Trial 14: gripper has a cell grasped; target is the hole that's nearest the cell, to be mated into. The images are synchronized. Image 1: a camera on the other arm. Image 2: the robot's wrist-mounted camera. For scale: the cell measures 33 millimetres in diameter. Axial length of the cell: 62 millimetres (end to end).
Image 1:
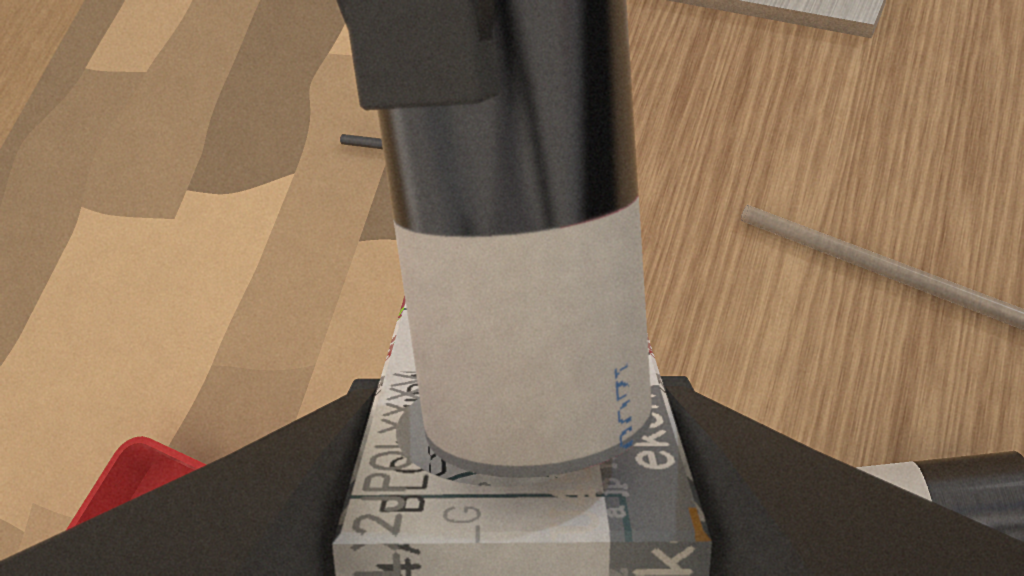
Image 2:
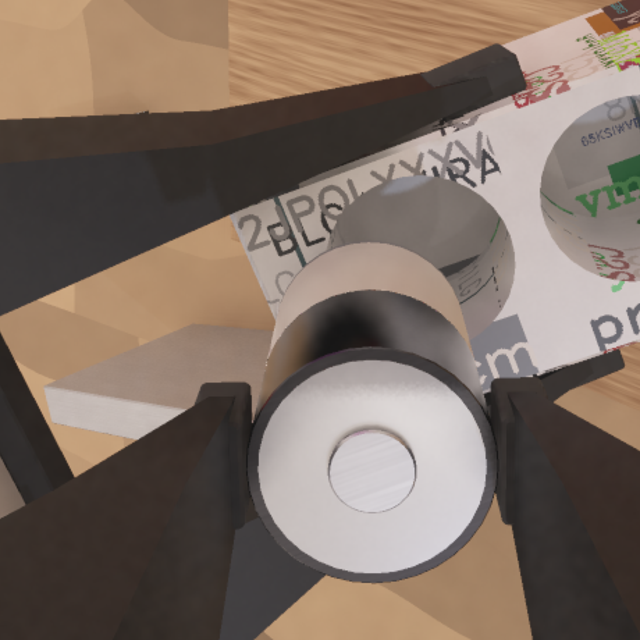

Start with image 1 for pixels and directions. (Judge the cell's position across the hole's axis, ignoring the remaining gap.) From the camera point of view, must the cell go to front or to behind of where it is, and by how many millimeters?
To behind, 11.5 mm
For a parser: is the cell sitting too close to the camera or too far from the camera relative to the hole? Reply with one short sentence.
It is too close to the camera.
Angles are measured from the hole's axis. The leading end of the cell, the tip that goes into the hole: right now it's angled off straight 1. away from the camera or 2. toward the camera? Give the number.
2
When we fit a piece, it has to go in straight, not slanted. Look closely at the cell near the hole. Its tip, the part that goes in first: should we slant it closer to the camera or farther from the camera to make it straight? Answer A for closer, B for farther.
B
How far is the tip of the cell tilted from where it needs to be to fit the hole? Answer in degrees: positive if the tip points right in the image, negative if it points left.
+5°
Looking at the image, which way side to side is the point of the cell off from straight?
Right
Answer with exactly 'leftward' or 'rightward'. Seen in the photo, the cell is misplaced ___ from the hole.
rightward
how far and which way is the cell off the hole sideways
5.5 mm right
